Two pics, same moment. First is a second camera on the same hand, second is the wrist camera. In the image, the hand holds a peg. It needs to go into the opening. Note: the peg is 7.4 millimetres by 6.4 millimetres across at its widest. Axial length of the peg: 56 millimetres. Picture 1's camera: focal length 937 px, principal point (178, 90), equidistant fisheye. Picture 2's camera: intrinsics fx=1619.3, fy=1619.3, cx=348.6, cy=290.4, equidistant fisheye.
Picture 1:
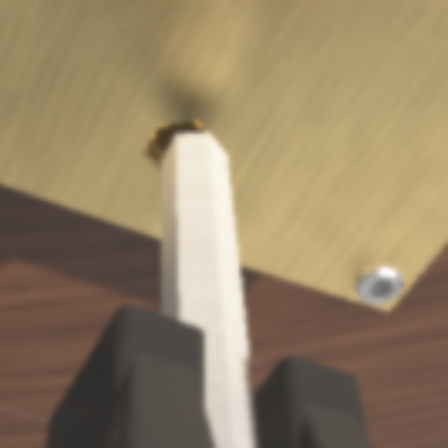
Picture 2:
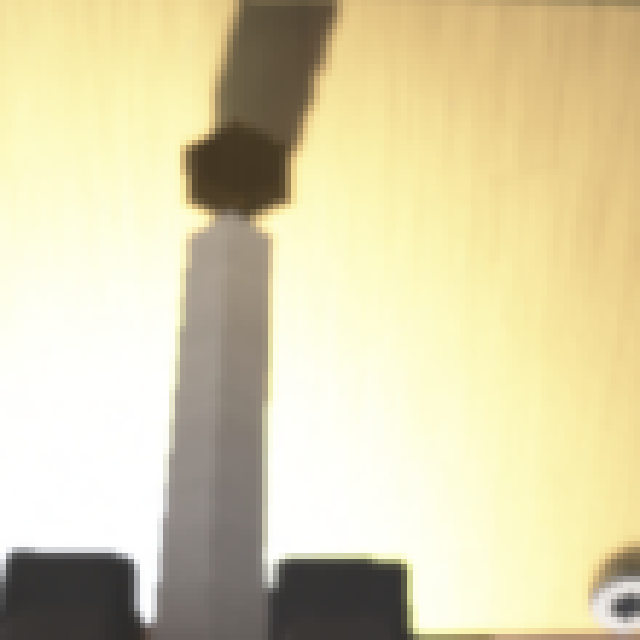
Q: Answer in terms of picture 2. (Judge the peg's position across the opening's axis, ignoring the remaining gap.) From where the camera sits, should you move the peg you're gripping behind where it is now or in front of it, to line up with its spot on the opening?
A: In front
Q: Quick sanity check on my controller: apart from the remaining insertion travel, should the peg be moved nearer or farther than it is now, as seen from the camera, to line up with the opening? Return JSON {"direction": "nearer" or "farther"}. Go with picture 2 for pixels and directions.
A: {"direction": "nearer"}
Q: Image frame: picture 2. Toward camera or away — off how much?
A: 3.3 mm away from the camera.
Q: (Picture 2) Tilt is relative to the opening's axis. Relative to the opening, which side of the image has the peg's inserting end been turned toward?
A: Left
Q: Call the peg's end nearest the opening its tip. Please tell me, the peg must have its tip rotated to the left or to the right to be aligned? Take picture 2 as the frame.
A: To the right.
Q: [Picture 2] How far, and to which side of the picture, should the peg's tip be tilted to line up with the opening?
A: 3° to the right
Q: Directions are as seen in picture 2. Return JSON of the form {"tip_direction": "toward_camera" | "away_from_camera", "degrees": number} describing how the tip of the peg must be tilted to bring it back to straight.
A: {"tip_direction": "away_from_camera", "degrees": 6}
